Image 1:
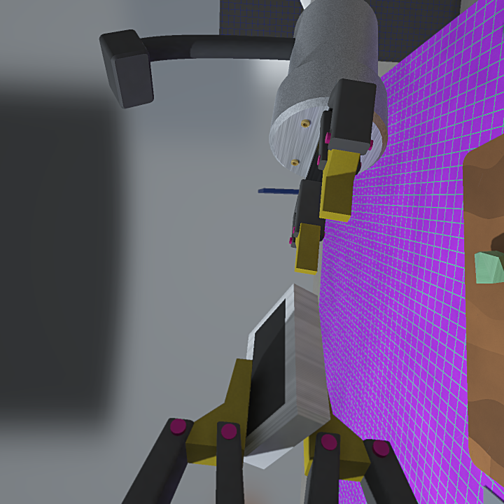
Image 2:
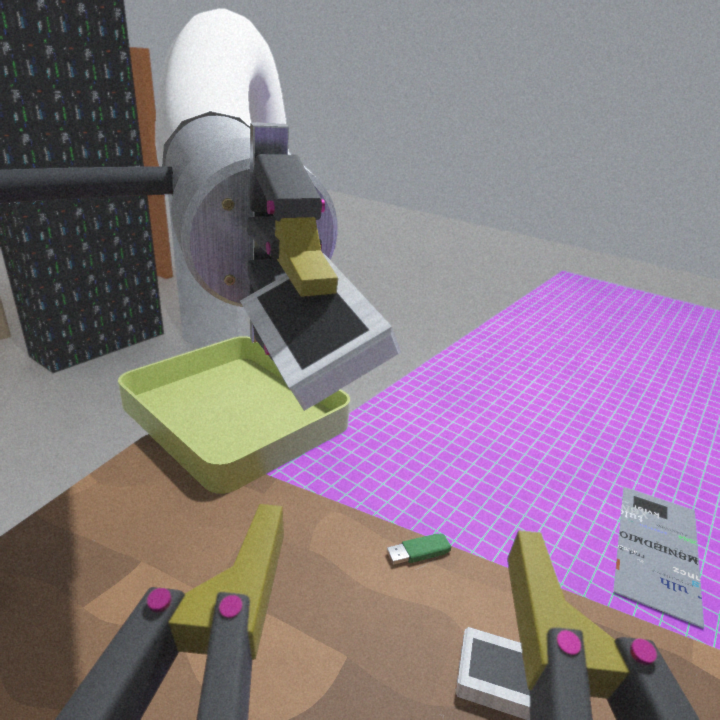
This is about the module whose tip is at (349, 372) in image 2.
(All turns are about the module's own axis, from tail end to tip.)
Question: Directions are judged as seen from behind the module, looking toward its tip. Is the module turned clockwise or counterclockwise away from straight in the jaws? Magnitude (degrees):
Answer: 27° clockwise
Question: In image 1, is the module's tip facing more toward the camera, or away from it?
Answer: away
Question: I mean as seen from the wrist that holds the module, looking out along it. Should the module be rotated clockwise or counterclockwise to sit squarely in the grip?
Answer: counterclockwise
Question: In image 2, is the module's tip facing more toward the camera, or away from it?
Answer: toward
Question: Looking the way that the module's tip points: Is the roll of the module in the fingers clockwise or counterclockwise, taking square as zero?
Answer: clockwise
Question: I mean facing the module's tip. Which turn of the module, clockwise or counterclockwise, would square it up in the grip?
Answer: clockwise
